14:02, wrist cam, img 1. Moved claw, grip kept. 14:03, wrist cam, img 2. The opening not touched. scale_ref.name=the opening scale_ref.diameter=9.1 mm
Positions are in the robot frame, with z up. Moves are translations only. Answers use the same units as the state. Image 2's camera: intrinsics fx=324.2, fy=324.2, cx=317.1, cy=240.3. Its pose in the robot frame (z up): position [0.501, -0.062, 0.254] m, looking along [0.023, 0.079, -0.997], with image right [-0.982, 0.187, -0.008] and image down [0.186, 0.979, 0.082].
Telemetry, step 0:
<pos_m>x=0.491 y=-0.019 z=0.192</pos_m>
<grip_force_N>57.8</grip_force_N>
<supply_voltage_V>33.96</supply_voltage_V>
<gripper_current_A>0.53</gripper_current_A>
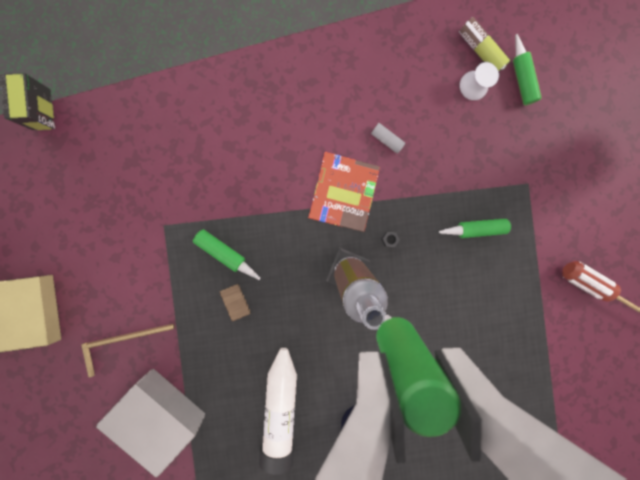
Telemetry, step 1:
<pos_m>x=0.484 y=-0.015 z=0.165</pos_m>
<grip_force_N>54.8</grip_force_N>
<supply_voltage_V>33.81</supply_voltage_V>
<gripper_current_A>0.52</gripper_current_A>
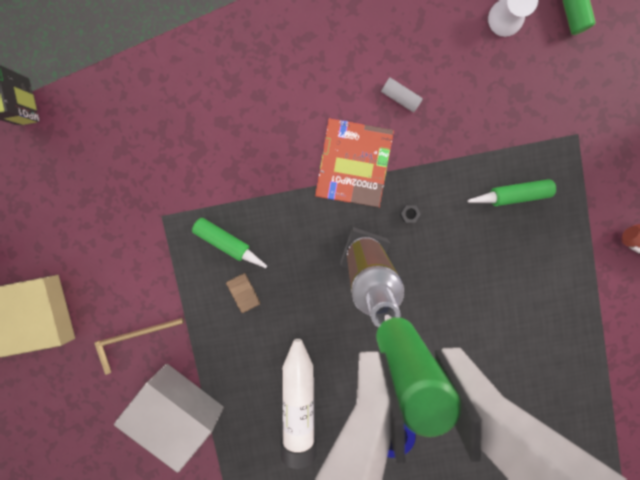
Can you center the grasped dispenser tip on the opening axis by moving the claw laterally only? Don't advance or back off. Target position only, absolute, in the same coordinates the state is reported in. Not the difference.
x=0.484 y=-0.011 z=0.164

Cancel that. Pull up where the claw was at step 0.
x=0.491 y=-0.019 z=0.192

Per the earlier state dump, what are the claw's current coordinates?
x=0.484 y=-0.015 z=0.165
